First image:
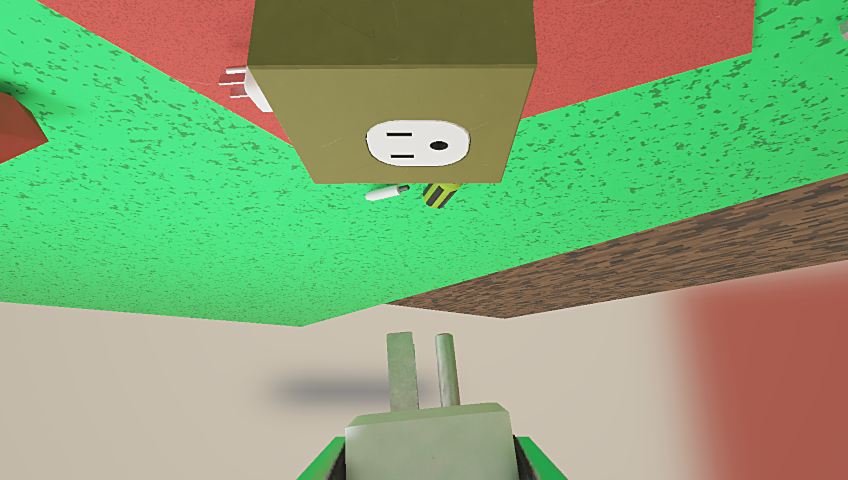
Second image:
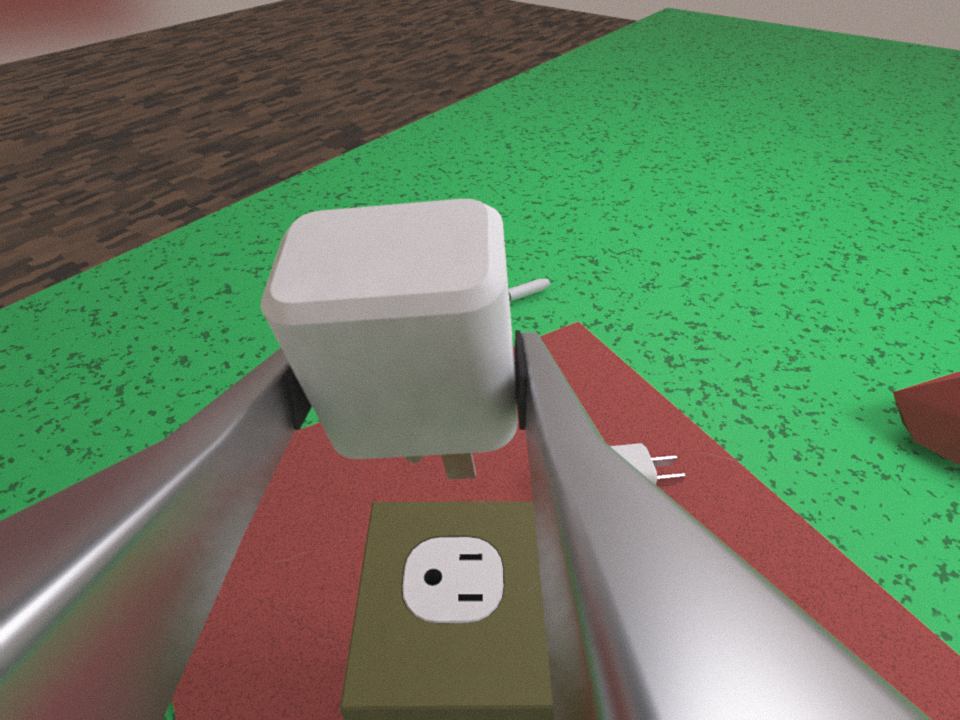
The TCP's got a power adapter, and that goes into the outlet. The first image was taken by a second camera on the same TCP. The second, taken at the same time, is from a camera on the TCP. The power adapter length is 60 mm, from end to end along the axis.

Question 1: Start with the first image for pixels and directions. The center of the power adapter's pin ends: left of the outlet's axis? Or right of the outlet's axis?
Right
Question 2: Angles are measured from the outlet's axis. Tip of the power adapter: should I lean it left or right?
Right.
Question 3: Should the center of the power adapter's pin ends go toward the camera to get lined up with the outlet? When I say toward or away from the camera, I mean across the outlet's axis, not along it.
Yes
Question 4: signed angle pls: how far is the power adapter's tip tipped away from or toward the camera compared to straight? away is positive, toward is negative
+7°
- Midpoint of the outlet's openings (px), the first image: (418, 145)
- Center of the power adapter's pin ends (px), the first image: (420, 337)
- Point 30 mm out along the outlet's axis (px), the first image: (417, 245)
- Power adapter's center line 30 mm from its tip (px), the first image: (431, 464)
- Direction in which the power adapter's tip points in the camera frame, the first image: [-0.09, -0.91, 0.41]
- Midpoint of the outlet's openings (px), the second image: (453, 576)
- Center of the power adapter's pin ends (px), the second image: (440, 454)
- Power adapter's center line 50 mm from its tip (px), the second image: (396, 295)
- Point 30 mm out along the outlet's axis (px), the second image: (449, 518)
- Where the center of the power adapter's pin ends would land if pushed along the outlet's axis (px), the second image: (449, 572)
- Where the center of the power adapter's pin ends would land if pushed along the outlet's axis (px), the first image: (422, 148)
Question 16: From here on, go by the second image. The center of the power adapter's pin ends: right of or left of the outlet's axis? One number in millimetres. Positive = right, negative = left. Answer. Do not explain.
-0.8
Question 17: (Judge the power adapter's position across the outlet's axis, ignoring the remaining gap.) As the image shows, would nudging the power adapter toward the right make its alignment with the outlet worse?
No
